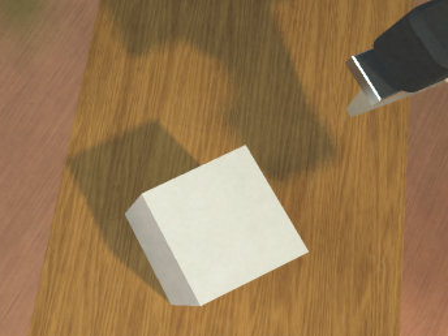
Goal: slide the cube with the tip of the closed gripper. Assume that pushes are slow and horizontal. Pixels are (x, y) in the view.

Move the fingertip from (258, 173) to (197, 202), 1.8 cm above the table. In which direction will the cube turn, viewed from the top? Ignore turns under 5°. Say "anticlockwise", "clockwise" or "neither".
anticlockwise

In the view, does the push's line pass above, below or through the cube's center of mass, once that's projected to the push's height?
Above it

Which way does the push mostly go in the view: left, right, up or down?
left
